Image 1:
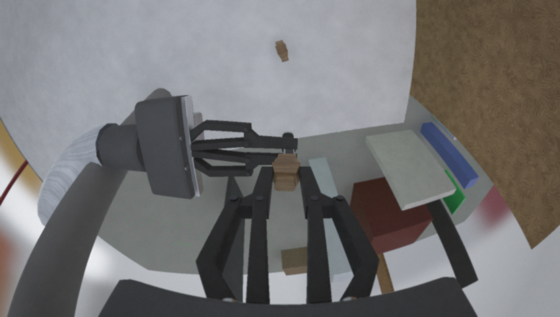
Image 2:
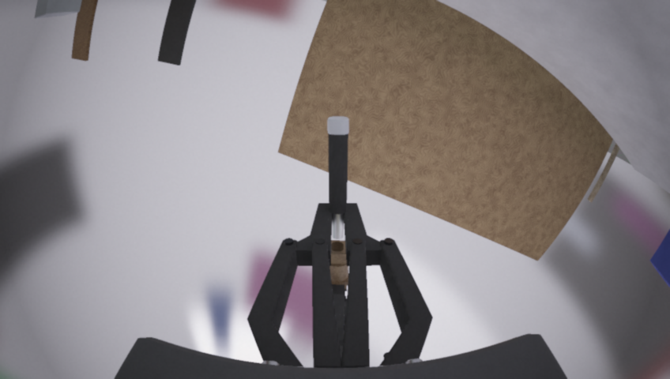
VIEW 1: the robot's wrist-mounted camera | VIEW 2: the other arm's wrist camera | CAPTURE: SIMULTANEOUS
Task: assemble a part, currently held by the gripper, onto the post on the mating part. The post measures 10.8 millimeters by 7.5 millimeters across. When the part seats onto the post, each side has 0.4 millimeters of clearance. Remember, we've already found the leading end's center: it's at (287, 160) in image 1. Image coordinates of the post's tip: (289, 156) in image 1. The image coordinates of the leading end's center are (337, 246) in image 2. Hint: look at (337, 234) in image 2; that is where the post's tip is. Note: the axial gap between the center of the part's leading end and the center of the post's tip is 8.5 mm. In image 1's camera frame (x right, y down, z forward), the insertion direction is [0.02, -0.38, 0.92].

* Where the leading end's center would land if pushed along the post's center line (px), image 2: (337, 236)
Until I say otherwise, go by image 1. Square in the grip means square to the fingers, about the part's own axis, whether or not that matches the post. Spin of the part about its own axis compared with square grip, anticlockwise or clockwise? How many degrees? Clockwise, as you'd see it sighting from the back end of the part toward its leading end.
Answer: 0°
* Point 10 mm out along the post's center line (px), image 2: (337, 246)
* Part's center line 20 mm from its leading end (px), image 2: (336, 268)
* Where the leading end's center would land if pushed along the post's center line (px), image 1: (287, 156)
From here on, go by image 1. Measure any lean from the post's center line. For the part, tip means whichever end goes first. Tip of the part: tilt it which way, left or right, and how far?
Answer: 3° to the left
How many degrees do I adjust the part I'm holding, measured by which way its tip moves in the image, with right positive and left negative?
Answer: -3°
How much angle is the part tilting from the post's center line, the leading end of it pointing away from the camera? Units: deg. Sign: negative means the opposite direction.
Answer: -1
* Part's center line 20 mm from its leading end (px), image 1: (286, 170)
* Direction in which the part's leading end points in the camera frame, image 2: [0.02, -0.93, -0.37]
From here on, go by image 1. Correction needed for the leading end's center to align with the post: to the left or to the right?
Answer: Right
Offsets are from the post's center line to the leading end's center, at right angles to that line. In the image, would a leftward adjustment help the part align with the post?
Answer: No
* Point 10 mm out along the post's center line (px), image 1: (289, 160)
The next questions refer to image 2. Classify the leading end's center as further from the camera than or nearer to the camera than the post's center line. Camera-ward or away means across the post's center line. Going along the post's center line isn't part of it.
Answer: Nearer
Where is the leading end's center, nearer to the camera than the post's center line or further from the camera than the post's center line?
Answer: Nearer
